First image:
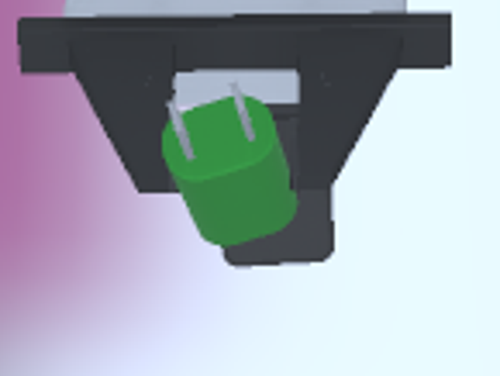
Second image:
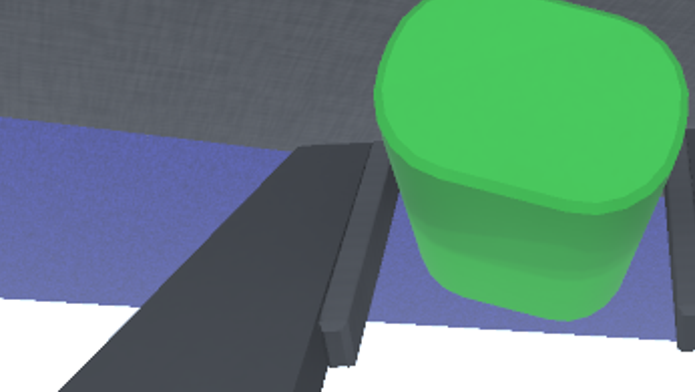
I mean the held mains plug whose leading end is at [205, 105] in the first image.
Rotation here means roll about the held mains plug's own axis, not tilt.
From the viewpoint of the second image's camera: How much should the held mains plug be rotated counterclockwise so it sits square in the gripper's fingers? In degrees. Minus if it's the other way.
16
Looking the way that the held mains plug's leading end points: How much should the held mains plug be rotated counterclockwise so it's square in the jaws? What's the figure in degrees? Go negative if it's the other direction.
16
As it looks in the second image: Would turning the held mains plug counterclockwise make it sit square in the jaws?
Yes
